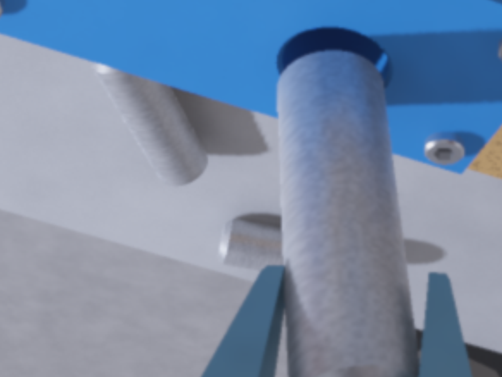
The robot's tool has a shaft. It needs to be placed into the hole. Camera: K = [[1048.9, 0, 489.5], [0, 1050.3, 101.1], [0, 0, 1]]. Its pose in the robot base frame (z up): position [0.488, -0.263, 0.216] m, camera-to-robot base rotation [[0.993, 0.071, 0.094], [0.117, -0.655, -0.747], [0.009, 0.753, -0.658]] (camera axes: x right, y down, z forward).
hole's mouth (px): (334, 67)
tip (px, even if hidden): (329, 78)
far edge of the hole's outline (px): (330, 102)
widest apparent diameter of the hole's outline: 107 px
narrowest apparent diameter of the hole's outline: 71 px
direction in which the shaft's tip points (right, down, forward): [-0.16, -0.73, 0.67]
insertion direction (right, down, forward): [-0.01, -0.75, 0.66]
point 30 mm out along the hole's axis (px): (312, 255)
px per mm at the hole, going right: 7.4
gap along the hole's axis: 1.0 mm
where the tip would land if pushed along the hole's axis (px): (330, 73)
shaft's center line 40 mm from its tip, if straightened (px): (297, 345)
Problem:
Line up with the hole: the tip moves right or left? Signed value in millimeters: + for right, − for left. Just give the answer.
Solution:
0.5
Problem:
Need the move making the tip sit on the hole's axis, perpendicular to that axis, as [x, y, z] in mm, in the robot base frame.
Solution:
[0.6, 1.2, 0.0]
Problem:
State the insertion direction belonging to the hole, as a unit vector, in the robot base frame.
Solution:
[0.00, 0.00, -1.00]
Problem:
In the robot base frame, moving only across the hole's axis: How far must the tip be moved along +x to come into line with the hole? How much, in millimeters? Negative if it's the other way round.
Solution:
0.6
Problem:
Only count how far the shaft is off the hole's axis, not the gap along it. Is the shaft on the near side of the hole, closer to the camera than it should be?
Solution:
No
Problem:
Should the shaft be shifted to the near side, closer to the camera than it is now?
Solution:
Yes
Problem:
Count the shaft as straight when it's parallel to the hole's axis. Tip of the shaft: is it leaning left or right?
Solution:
Left.
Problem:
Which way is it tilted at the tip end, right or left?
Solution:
left
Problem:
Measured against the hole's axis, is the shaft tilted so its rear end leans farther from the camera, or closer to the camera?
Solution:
closer
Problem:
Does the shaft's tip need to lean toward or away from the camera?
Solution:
It needs to lean toward the camera.
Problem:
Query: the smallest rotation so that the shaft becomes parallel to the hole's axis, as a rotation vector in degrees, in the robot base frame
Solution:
[2, -9, 0]
